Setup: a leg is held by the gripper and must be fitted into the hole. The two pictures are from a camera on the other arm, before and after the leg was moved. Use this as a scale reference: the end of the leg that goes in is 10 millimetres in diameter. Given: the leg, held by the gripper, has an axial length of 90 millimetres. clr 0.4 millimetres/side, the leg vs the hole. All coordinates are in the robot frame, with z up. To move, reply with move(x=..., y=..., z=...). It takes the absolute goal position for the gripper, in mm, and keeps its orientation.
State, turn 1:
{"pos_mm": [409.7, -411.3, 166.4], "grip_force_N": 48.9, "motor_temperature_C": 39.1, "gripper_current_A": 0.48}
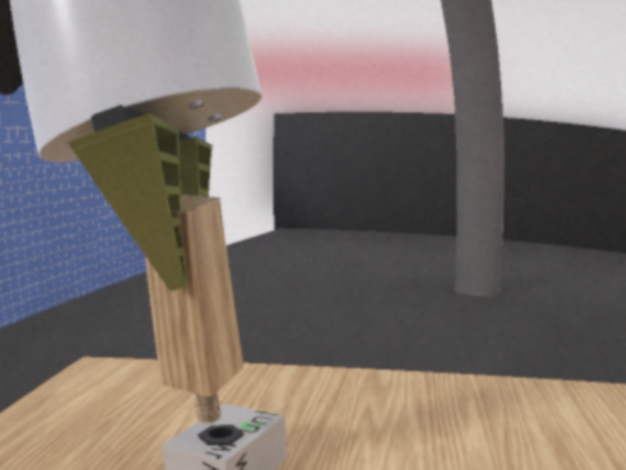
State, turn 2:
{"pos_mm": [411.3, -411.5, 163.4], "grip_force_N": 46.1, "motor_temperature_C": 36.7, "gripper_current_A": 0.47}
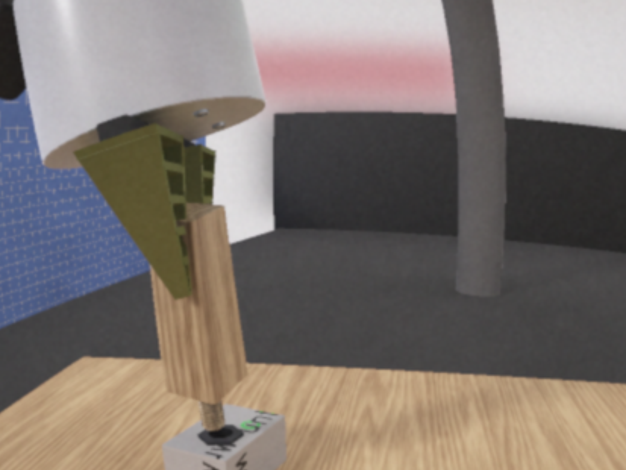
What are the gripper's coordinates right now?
[411.3, -411.5, 163.4]
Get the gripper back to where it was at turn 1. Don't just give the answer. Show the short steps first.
Now at [411.3, -411.5, 163.4]
Move by [-1.6, 0.2, 3.0]
x: 411.3 - 1.6 = 409.7
y: -411.5 + 0.2 = -411.3
z: 163.4 + 3.0 = 166.4
=> move(x=409.7, y=-411.3, z=166.4)
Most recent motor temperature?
36.7 C
